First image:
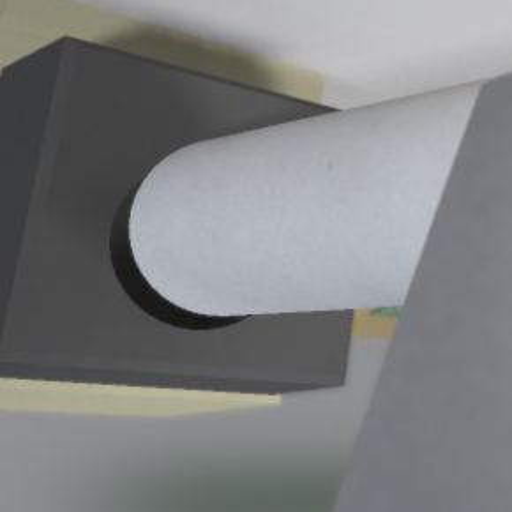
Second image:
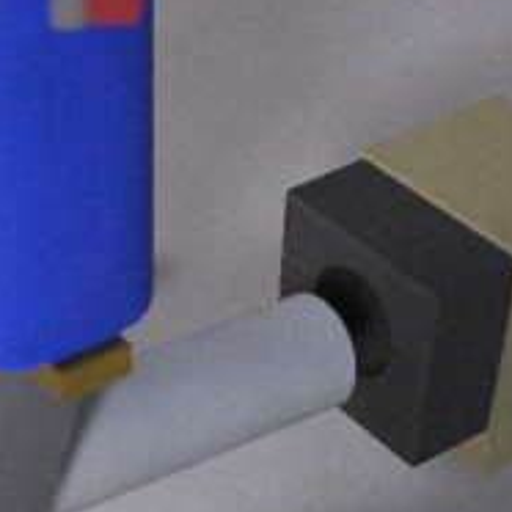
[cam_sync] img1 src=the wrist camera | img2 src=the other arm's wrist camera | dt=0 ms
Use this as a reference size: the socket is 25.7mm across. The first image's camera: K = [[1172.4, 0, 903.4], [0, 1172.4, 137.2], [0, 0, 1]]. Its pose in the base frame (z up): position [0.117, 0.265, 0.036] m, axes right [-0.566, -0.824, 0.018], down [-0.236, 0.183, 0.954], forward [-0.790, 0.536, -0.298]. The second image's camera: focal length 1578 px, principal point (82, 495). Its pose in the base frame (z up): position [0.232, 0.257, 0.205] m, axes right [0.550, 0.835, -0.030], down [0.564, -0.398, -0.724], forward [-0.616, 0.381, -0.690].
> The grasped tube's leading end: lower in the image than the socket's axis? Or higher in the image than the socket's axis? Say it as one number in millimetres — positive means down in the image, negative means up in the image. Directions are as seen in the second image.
2.4
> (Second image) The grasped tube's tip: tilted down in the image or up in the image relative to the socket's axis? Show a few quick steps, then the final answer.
Tip at (315, 350)
50 mm back along its center line: (120, 426)
If it were straight, that would be at (120, 441)
The difference has a component of 13.4 px up in the image
At about 5.04 px/mm, that's 13.4 / 5.04 = 2.7 mm
Its tail end leans asin(2.7 / 50) = 3° that way, so its tip points down in the image
So: down
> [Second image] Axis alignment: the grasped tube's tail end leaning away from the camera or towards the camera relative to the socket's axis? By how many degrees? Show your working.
Tip at (315, 350)
50 mm back along its center line: (120, 426)
If it were straight, that would be at (120, 441)
The difference has a component of 5.3 px towards the camera
At about 2.1 px/mm, that's 5.3 / 2.1 = 2.5 mm
Its tail end leans asin(2.5 / 50) = 3° that way, so its tip points away from the camera
So: 3° towards
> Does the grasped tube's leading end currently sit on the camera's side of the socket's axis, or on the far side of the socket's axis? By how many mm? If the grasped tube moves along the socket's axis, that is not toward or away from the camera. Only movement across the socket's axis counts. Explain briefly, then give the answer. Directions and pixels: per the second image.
The second image: tip at (315, 350), socket at (351, 321)
The first image: tip at (226, 226), socket at (204, 244)
Let g be the gap along the axis, d the offset away from the second image's camera, and s the offset downward in the second image
s ≈ 2.4 mm
In the second image it looks 9.2 mm out along the axis: 0.83 g + 0.56 d = 9.2
In the first image it looks 3.2 mm out along the axis: 0.45 g + 0.83 d - 0.33 s = 3.2
Solving: g = 12.4 mm, d = -1.9 mm
So: 1.9 mm to the camera's side
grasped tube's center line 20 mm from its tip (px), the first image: (302, 216)
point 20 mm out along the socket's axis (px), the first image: (276, 225)
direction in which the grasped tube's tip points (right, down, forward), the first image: [-0.83, 0.11, 0.55]
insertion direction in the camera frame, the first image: [-0.82, 0.18, 0.54]
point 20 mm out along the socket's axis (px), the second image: (278, 355)
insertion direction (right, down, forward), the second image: [0.83, -0.40, 0.38]
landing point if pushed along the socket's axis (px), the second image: (360, 329)
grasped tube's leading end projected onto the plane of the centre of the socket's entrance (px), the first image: (184, 238)
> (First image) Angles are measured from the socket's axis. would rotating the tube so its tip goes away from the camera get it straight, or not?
no
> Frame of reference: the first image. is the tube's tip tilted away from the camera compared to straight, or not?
yes
